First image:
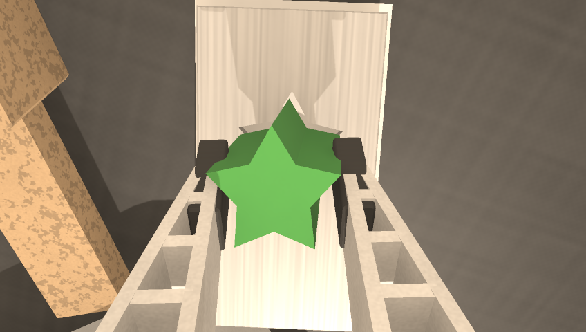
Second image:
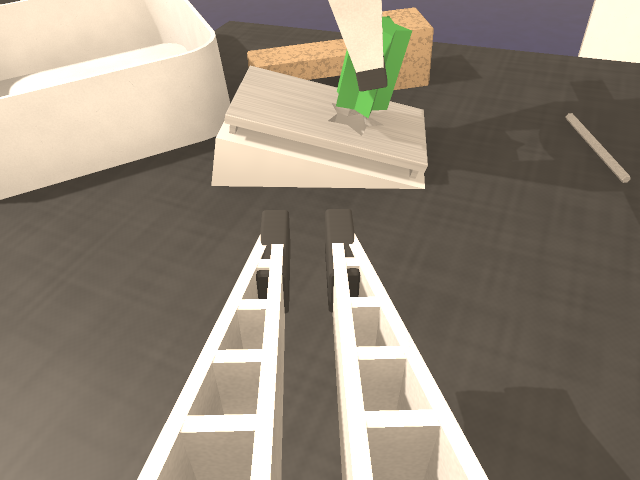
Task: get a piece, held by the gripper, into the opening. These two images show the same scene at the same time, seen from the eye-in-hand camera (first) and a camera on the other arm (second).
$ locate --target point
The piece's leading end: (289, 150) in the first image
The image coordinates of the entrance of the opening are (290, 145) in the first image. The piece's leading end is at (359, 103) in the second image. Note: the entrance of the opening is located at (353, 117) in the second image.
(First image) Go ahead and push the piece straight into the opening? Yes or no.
No. Swing the piece's tail end 4° to the right, pivoting on its leading end. Roll it 3° clockwise, as seen from its tail end. Then slide it straight in.
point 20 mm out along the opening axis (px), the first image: (288, 162)
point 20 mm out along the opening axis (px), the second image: (364, 82)
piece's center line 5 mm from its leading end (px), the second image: (361, 94)
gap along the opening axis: 8 mm
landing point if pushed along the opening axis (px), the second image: (354, 118)
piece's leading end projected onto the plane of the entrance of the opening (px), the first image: (290, 144)
